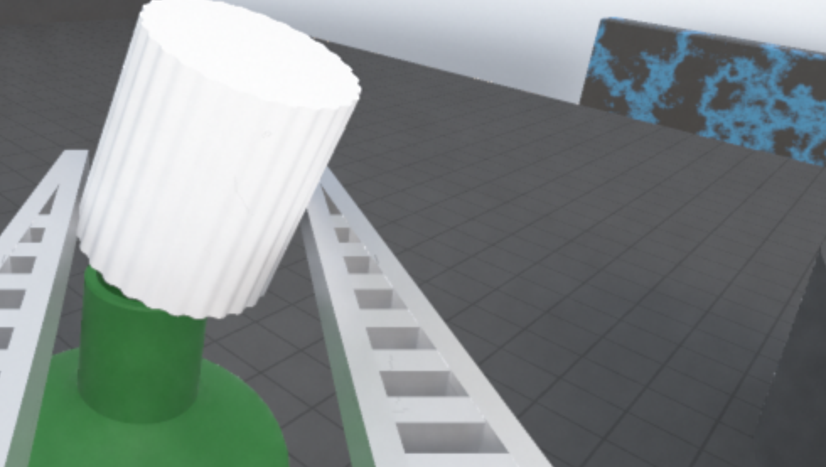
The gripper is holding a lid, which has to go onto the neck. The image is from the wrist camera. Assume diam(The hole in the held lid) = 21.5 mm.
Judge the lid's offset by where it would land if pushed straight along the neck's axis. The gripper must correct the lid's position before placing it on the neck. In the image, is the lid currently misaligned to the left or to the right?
To the right
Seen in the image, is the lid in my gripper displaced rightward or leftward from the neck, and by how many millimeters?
Rightward, 3.3 mm
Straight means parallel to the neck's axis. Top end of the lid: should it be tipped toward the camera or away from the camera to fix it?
away
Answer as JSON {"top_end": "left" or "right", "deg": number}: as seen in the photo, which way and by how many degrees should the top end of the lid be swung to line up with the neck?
{"top_end": "left", "deg": 13}
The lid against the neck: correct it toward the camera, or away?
away
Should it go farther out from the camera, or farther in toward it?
Farther out from the camera, 12.3 mm.
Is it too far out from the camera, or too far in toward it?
Too far in toward the camera, 12.3 mm.
